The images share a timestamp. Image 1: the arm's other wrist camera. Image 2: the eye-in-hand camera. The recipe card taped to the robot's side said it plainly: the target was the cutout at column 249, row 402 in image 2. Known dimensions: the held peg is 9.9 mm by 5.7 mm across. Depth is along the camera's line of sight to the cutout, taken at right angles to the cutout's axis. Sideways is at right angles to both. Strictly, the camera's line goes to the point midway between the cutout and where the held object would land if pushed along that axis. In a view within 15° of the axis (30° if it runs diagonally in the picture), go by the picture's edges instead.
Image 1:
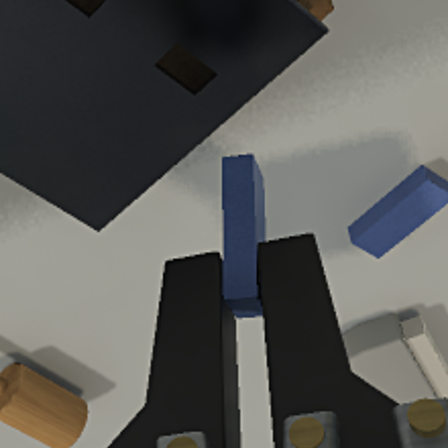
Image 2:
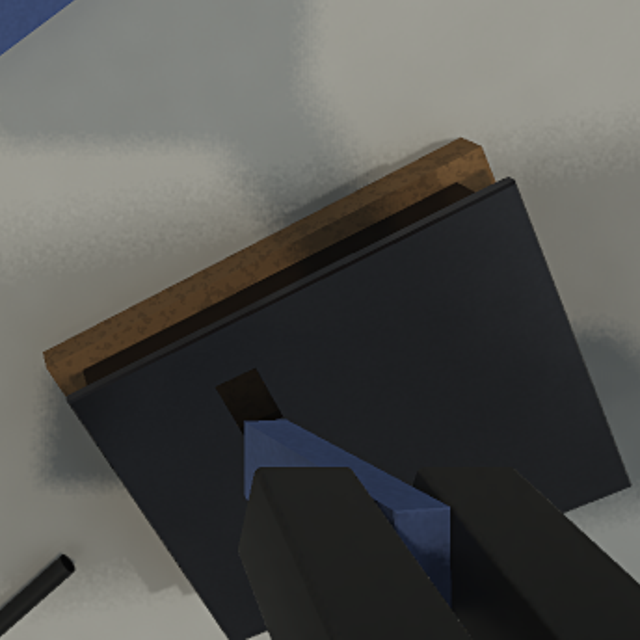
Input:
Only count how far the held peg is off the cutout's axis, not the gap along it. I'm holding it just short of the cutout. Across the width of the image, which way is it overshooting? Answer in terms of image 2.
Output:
To the left.

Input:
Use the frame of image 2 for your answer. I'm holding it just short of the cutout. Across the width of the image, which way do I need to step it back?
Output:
To the right.

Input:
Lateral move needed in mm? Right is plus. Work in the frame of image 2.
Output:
2 mm

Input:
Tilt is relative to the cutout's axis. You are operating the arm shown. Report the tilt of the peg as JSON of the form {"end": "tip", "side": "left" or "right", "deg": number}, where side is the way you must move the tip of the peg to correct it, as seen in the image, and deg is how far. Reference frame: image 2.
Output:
{"end": "tip", "side": "right", "deg": 17}

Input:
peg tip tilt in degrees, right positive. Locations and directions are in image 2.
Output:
-17

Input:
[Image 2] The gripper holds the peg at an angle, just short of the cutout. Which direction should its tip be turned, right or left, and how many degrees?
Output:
Right, 17 degrees

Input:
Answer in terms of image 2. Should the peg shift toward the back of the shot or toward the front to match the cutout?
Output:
Toward the back

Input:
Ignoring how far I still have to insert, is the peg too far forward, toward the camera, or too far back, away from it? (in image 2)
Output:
It's too far forward.

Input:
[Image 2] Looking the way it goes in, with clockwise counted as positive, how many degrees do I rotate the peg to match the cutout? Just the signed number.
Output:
-32

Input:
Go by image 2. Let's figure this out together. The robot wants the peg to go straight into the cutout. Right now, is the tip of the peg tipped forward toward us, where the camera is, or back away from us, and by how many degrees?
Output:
Back away from us, 13 degrees.

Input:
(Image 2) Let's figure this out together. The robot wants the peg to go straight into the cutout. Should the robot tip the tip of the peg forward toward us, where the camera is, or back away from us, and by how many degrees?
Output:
Forward toward us, 13 degrees.
